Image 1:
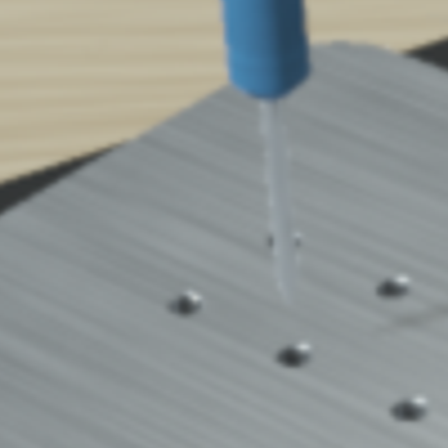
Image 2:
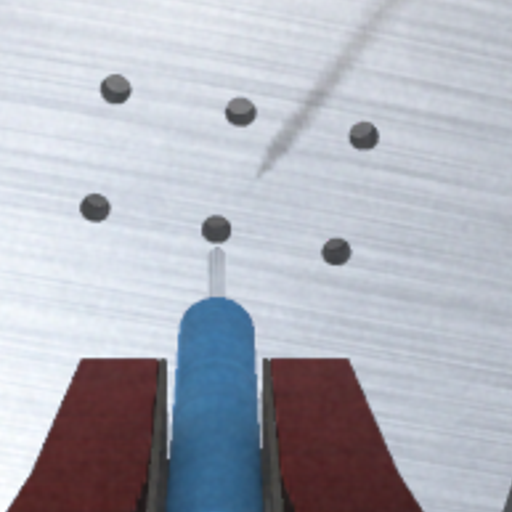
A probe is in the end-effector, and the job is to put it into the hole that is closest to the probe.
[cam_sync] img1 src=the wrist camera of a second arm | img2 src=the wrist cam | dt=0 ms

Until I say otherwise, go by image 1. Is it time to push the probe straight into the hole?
Yes. It's lined up and straight, so push it straight in.
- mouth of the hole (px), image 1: (294, 355)
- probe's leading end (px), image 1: (289, 304)
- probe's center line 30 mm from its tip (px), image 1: (268, 66)
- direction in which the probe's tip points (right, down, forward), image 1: [0.04, 0.81, 0.59]
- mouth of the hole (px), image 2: (216, 229)
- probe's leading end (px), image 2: (217, 247)
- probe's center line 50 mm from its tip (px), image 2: (215, 411)
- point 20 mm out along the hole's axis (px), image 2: (216, 280)
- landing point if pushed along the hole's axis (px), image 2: (217, 230)
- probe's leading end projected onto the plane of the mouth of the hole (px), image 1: (294, 356)
